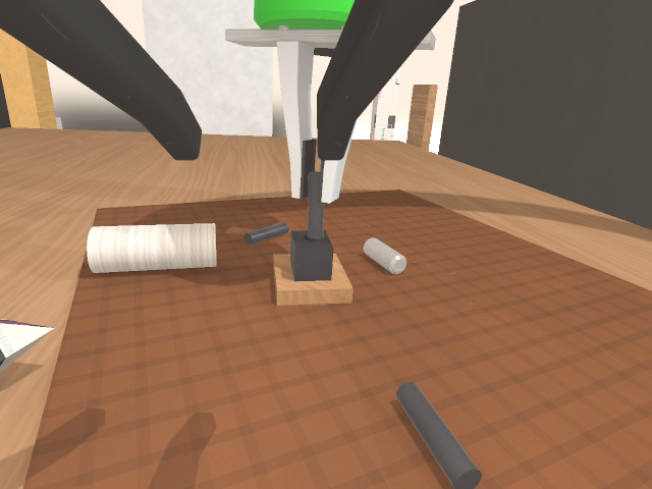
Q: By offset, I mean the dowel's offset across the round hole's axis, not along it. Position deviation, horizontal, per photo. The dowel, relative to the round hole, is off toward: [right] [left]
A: Right
